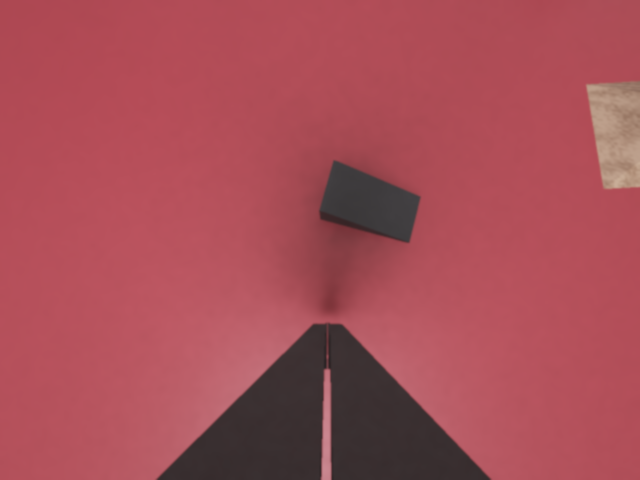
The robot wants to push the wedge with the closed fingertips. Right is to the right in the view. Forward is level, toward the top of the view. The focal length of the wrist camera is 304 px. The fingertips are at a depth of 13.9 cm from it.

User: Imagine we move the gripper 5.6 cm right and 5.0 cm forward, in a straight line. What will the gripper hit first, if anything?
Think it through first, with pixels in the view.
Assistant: Path of the gripper's tip: [327, 327] to [446, 218]
Height above the table: 0.9 cm to 0.9 cm
Nothing is in the way.
Answer: Nothing
